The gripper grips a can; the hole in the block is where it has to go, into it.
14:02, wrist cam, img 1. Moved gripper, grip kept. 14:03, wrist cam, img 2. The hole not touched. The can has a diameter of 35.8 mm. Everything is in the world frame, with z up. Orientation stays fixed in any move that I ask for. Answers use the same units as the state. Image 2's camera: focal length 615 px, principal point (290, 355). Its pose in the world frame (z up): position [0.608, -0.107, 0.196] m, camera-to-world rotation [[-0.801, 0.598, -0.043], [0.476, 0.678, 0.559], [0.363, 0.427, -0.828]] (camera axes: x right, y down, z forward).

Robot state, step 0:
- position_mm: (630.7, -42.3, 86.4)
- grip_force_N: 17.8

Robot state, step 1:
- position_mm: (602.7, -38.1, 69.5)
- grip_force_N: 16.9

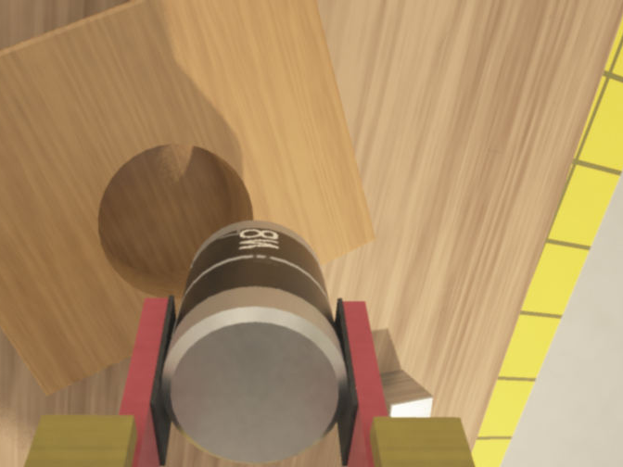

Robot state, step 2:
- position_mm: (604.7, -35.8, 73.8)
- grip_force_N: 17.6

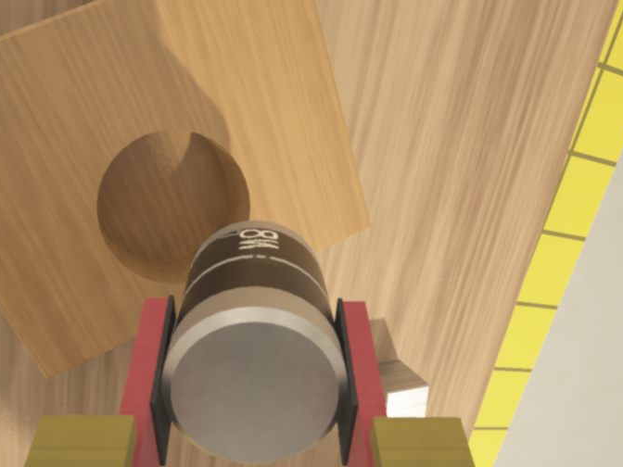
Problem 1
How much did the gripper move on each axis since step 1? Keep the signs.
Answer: (2.0, 2.3, 4.3)
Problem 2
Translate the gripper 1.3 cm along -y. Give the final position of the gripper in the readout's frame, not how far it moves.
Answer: (604.7, -48.8, 73.8)
